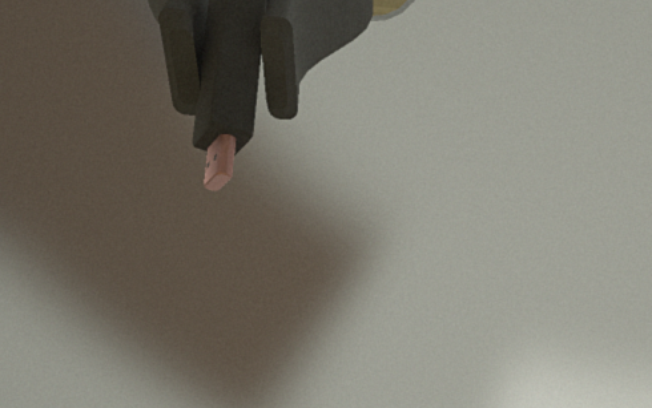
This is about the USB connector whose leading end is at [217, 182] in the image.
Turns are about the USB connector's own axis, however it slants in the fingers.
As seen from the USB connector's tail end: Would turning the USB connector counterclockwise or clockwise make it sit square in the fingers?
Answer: clockwise

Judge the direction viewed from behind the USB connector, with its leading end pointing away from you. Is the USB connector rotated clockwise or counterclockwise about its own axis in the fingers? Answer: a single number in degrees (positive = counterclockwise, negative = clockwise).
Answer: 26

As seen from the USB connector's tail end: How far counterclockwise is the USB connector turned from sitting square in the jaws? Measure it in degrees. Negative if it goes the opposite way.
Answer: 26

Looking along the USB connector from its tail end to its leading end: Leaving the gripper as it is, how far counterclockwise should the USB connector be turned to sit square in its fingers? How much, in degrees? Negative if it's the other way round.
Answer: -26
